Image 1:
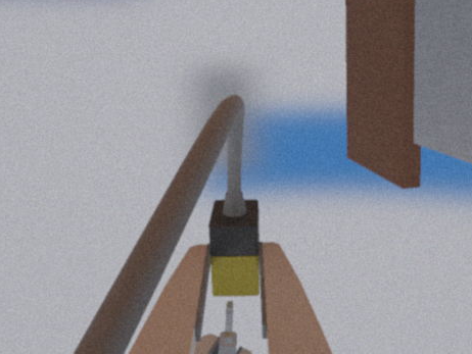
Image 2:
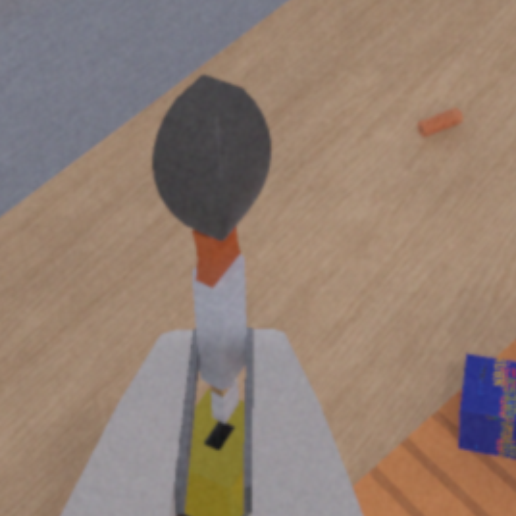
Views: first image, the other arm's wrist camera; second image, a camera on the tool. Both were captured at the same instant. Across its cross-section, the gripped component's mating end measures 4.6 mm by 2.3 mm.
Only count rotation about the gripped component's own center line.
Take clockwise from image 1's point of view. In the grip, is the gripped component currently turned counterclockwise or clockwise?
counterclockwise
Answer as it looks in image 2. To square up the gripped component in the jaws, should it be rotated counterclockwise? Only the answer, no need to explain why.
yes
